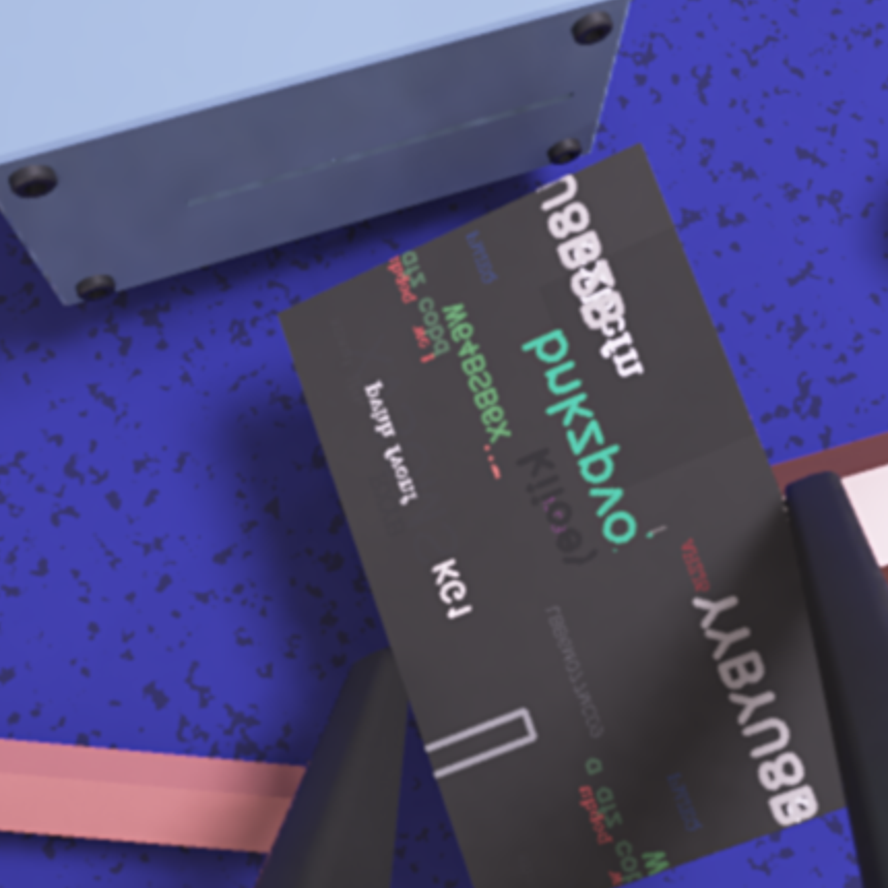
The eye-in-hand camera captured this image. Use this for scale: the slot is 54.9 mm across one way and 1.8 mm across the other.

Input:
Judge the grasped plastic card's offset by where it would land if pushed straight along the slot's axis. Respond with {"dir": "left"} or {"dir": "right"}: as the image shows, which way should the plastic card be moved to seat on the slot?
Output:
{"dir": "left"}
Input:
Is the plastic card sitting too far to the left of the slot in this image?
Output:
No
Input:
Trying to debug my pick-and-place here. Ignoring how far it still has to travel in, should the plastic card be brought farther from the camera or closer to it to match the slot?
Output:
Farther
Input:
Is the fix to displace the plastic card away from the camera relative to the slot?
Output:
Yes
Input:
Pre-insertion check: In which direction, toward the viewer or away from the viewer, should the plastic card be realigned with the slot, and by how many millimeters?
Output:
Away from the viewer, 5.0 mm
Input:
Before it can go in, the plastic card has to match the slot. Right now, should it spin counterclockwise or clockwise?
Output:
clockwise
